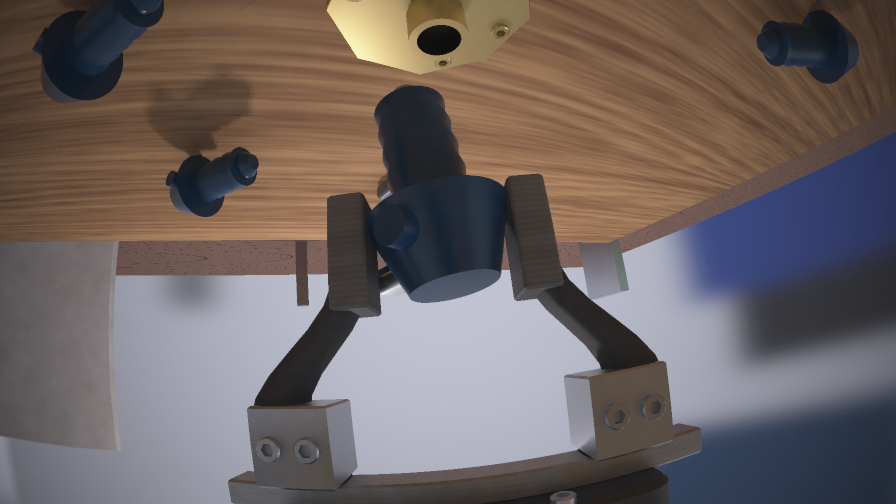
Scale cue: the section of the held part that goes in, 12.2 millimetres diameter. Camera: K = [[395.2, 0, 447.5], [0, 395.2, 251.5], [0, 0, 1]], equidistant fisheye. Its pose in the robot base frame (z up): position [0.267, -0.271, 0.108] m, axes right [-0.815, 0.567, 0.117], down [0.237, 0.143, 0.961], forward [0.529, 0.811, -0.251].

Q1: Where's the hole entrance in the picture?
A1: (439, 40)
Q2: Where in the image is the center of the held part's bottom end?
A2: (405, 93)
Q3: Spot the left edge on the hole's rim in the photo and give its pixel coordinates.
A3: (416, 43)
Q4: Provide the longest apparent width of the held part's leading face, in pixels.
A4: 27 px
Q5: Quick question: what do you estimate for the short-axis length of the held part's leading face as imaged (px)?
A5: 18 px
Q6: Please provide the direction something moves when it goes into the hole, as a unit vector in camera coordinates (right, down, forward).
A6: [-0.12, -0.96, 0.25]
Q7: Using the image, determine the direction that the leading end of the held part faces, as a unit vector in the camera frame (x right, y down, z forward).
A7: [-0.24, -0.91, 0.35]
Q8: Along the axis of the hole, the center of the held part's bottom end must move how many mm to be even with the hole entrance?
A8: 16.0 mm
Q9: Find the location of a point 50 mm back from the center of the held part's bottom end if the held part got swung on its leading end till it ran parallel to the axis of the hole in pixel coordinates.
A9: (422, 277)
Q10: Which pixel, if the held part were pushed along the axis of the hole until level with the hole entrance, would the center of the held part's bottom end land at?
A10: (401, 52)
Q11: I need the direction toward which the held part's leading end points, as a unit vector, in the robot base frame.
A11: [0.16, 0.02, -0.99]
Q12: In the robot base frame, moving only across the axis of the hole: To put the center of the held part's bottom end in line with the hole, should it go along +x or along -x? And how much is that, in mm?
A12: -x, 10.7 mm
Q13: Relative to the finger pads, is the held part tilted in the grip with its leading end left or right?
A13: left
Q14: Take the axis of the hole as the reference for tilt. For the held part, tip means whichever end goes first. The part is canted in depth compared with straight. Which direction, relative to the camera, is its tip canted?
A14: Away from the camera
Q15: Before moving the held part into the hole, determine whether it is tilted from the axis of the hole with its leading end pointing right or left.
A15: left
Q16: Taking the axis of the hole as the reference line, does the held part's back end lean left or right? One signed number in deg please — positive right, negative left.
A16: 7
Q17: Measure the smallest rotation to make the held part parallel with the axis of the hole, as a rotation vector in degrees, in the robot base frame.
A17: [-1, 9, 0]
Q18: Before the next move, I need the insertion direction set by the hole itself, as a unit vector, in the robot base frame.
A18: [0.00, 0.00, -1.00]
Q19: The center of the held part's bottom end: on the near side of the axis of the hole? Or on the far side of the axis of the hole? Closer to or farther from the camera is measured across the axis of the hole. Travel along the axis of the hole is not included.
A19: far side
